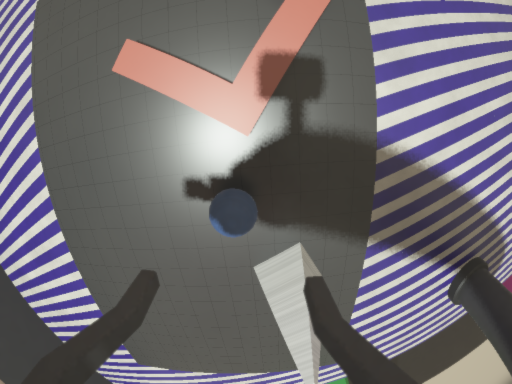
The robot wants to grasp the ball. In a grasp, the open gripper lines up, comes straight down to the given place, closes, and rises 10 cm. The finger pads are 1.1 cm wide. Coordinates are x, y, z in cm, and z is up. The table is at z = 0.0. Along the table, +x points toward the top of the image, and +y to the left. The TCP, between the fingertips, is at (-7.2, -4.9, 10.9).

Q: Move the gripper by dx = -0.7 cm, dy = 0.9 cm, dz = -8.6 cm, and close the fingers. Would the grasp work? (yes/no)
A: yes

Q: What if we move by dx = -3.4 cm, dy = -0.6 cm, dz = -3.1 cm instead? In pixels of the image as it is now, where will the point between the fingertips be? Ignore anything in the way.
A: (245, 291)

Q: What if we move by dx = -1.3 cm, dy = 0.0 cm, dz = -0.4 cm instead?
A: (231, 297)

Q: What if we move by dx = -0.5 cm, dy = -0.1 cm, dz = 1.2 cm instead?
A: (229, 309)

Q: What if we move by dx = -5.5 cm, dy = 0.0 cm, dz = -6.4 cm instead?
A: (239, 283)
